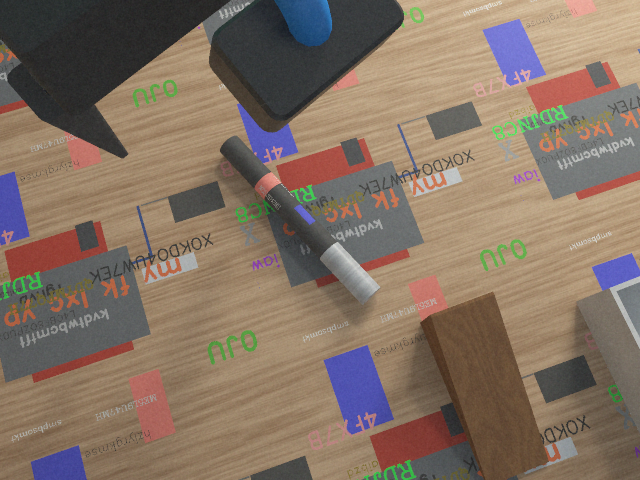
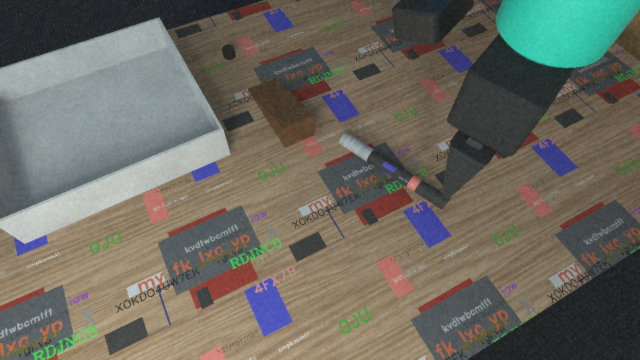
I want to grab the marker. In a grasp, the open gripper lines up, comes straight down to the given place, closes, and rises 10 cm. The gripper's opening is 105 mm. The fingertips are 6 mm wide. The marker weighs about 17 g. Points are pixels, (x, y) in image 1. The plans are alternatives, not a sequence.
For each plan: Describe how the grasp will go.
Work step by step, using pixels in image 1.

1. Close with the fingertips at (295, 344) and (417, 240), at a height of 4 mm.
Way in: clear.
The fingers overlap it by 12 mm from their tips.
Width at the pads: 15 mm
Once gripped, the pads press on it head-on.
Weight: about 17 g
Center of mass: (298, 218), 61 mm horizontally from the middle of where it's gripped
The pads can hold that.
Answer: It's held firmly, and lifts cleanly.

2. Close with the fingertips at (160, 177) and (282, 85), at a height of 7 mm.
Way in: clear.
Between the pads: nothing. They close 8 mm to the side of it.
Answer: The fingers miss it, and close on air.

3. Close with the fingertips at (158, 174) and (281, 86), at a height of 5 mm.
Way in: clear.
Between the pads: nothing. They close 10 mm to the side of it.
Answer: The fingers miss it, and close on air.

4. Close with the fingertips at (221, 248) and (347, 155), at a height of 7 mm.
Way in: clear.
The fingers overlap it by 9 mm from their tips.
Width at the pads: 15 mm
Once gripped, the pads press on it head-on.
Weight: about 17 g
Center of mass: (298, 218), 15 mm horizontally from the middle of where it's gripped
The pads can hold that.
Answer: It's held firmly, and lifts cleanly.

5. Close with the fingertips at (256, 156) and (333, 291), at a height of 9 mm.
Way in: a finger hits the marker at (251, 154).
Answer: A finger hits the marker on the way in.

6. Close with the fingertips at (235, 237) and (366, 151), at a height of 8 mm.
Way in: clear.
The fingers overlap it by 8 mm from their tips.
Width at the pads: 15 mm
Once gripped, the pads press on it head-on.
Weight: about 17 g
Center of mass: (298, 218), 12 mm horizontally from the middle of where it's gripped
The pads can hold that.
Answer: It's held firmly, and lifts cleanly.

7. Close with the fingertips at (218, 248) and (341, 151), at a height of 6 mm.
Way in: clear.
The fingers overlap it by 10 mm from their tips.
Width at the pads: 15 mm
Once gripped, the pads press on it head-on.
Weight: about 17 g
Center of mass: (298, 218), 18 mm horizontally from the middle of where it's gripped
The pads can hold that.
Answer: It's held firmly, and lifts cleanly.

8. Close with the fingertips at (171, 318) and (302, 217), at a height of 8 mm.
Way in: a finger hits the marker at (303, 216).
Answer: A finger hits the marker on the way in.
